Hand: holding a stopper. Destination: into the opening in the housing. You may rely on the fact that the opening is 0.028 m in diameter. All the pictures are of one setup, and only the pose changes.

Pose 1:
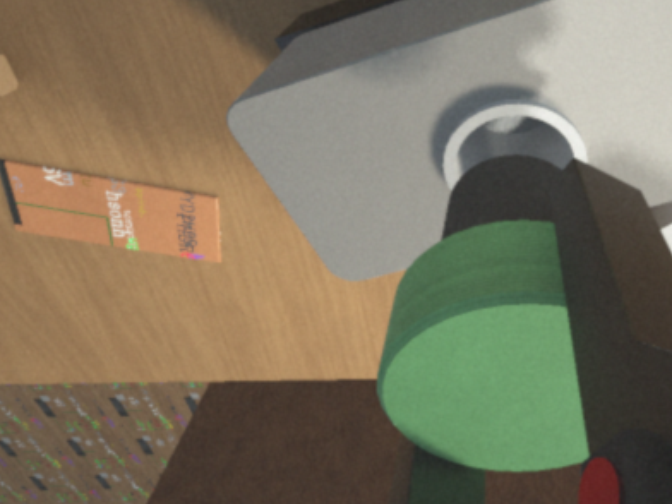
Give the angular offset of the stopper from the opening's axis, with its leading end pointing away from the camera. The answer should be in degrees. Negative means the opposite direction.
0
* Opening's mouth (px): (515, 167)

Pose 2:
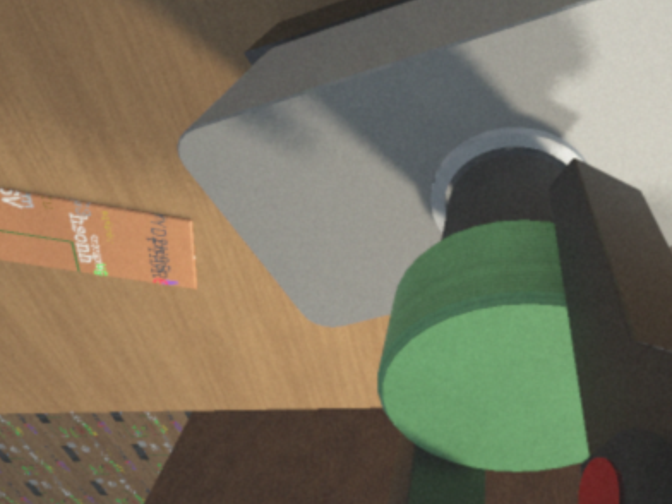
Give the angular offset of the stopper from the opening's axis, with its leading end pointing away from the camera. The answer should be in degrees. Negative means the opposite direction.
0
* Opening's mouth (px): (514, 204)

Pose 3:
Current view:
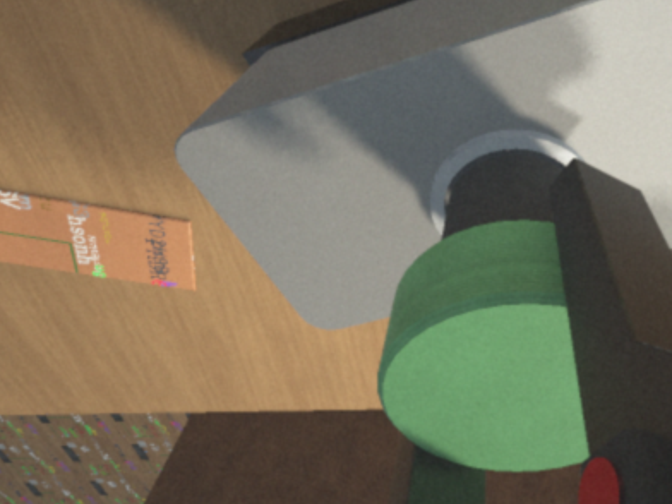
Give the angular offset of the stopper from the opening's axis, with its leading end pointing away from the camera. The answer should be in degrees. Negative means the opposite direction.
0
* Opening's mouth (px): (514, 207)

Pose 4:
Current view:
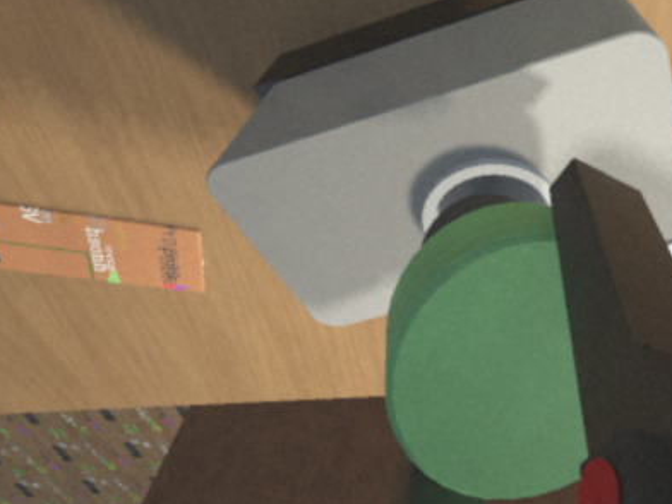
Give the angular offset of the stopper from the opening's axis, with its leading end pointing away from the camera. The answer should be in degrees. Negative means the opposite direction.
22
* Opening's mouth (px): (492, 220)

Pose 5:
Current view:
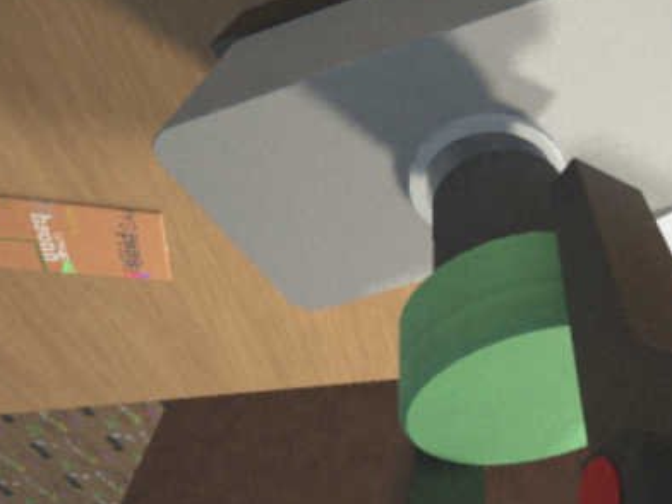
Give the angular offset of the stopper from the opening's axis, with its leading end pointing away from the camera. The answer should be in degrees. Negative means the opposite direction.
-4
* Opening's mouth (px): (489, 185)

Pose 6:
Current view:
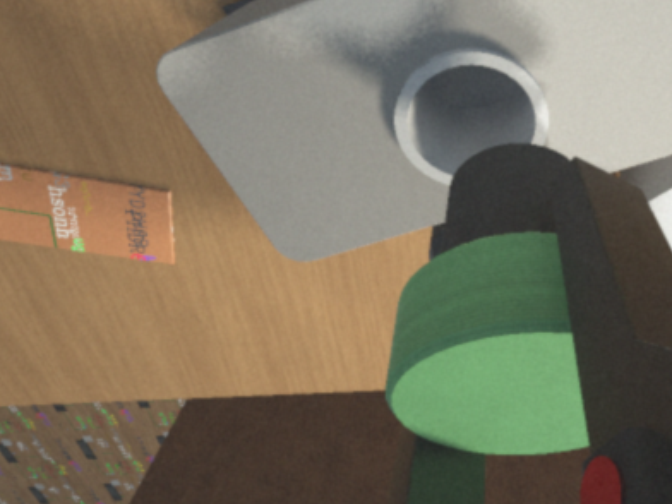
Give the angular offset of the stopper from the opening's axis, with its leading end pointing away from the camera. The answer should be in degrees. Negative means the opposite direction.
-11
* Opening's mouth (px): (472, 124)

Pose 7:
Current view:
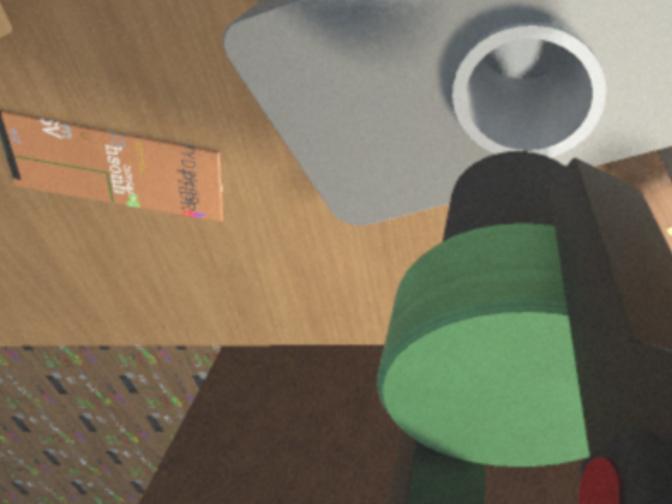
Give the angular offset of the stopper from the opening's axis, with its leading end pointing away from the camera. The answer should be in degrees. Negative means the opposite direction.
-1
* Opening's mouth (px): (529, 98)

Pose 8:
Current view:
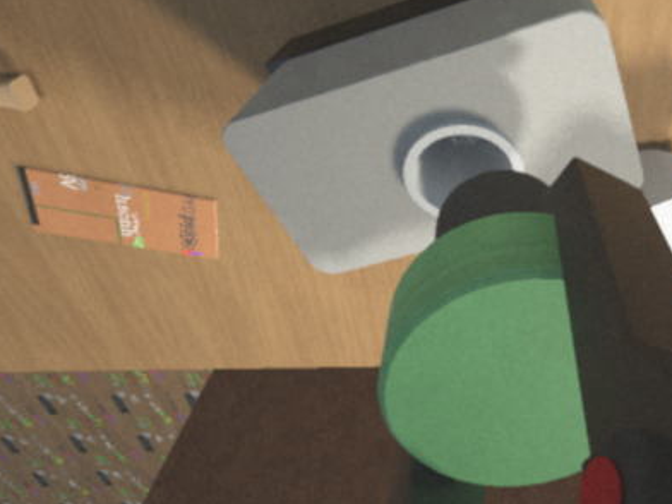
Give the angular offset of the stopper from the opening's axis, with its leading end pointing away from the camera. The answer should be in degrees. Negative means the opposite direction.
9
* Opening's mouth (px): (464, 176)
